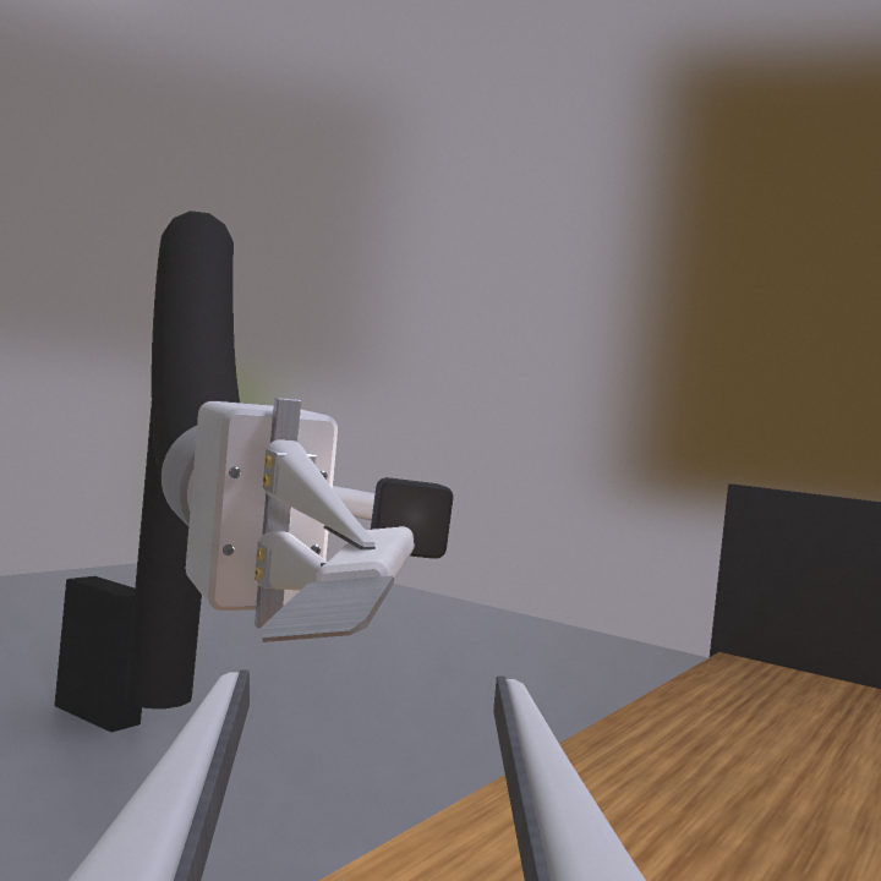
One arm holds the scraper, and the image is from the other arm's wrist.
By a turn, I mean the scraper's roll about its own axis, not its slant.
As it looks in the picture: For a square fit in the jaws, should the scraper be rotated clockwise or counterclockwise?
Clockwise
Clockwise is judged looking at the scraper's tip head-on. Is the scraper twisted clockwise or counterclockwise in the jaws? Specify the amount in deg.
Counterclockwise, 11.6°
